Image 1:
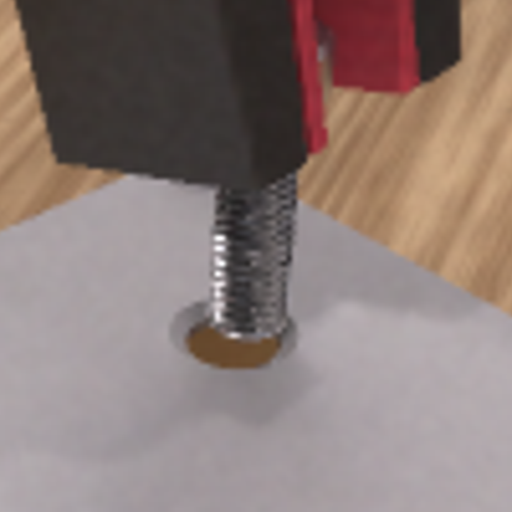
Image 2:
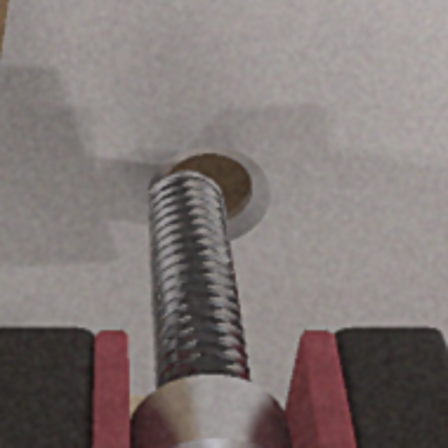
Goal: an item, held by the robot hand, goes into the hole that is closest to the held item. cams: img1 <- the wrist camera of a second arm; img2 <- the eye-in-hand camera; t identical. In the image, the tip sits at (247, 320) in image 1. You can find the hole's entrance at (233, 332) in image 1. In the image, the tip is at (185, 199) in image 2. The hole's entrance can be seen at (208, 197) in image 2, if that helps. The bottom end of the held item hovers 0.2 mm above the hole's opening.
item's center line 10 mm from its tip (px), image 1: (253, 233)
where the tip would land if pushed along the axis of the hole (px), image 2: (184, 198)
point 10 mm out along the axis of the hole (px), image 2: (219, 272)
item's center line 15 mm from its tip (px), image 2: (196, 319)
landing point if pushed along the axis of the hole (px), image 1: (247, 321)

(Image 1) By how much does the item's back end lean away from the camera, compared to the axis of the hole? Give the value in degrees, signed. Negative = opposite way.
0.0
